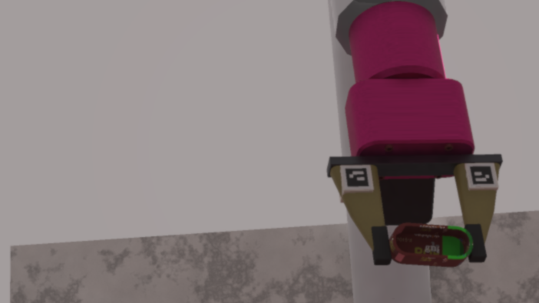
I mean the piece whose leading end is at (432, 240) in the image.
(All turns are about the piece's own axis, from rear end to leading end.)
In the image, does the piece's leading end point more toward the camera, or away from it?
Toward
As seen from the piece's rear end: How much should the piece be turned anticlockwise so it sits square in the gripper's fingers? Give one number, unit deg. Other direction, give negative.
-5.8
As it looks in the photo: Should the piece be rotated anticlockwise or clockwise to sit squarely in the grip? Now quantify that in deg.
5.8 degrees anticlockwise
